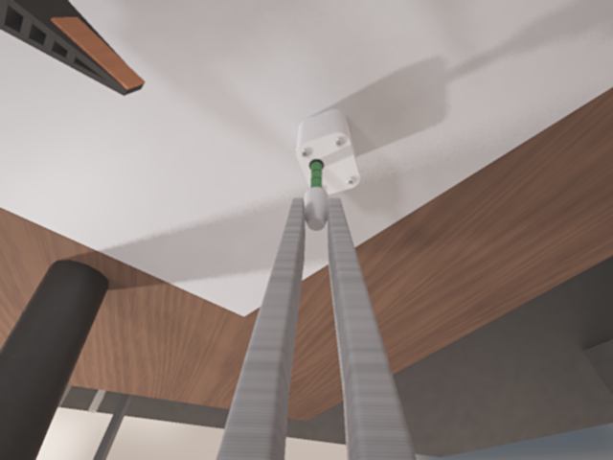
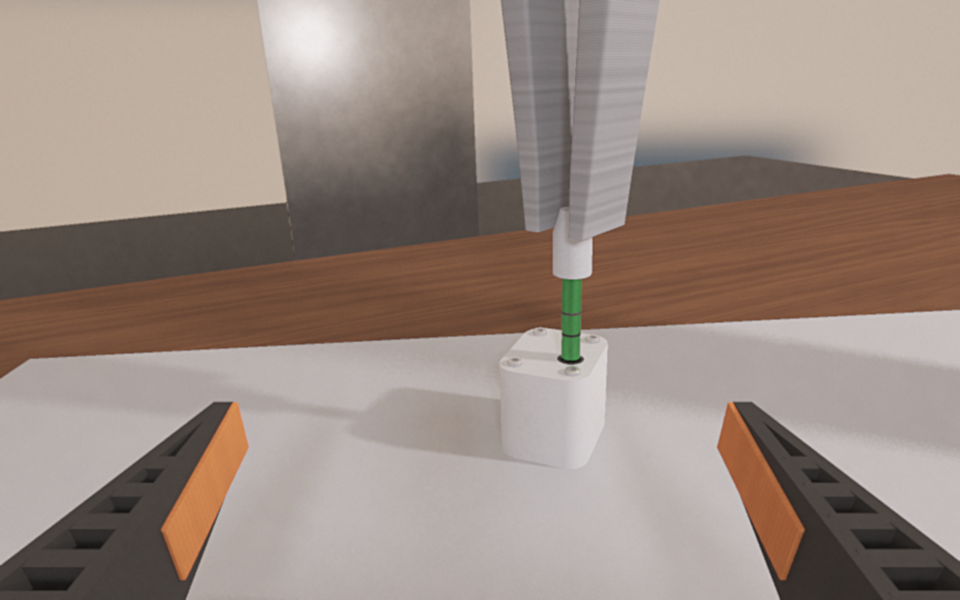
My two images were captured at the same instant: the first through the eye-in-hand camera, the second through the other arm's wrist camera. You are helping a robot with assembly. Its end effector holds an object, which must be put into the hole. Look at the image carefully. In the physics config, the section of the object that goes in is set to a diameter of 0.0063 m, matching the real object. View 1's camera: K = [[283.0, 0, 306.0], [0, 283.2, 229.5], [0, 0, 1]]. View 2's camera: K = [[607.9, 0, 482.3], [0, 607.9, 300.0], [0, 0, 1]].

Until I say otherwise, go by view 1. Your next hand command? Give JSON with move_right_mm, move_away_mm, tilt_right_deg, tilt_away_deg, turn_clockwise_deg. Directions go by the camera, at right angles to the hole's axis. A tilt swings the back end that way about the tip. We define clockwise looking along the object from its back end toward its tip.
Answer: {"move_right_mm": 0.0, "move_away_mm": 0.0, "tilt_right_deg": 0, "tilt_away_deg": 0, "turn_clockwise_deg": 0}
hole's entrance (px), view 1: (316, 165)
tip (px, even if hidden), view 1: (316, 165)
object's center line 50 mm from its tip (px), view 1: (316, 224)
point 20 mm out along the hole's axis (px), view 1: (316, 185)
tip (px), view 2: (570, 358)
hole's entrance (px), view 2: (570, 358)
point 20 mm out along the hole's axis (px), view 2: (571, 302)
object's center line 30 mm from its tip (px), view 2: (572, 272)
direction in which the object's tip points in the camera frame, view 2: [0.04, 0.94, 0.35]
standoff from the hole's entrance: 0.2 mm
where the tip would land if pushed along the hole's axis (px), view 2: (570, 358)
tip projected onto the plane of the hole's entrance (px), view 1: (316, 165)
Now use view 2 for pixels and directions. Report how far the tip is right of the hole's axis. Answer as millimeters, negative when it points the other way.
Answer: 0.0
